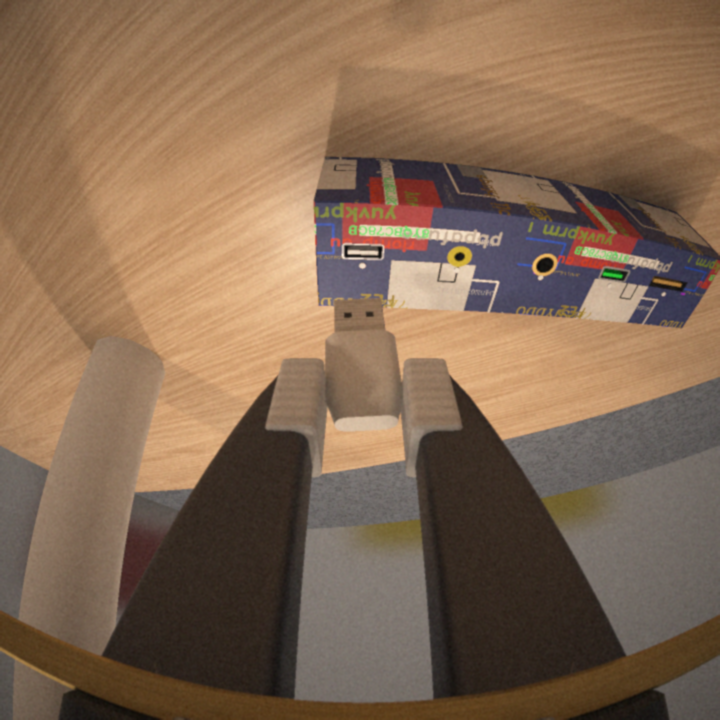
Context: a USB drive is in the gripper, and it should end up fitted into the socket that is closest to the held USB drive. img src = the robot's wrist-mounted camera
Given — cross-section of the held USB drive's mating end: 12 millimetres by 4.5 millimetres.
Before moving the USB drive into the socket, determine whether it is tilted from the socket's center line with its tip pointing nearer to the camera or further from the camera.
nearer

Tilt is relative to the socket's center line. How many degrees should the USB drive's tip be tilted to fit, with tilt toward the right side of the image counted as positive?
4°

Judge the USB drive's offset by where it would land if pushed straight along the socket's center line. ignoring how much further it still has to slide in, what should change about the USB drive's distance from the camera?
make it farther

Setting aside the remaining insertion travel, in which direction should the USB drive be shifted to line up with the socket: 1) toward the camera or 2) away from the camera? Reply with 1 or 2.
2

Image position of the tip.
(357, 304)

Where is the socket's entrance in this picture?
(363, 251)

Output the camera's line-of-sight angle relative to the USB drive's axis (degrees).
45°

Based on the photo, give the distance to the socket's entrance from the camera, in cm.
12.6 cm

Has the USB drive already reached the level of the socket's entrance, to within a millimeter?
no

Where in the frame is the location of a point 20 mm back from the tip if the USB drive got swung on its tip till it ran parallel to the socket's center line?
(356, 364)

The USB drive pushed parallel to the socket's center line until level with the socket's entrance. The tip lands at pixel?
(358, 241)

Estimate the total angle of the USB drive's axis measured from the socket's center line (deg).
6°
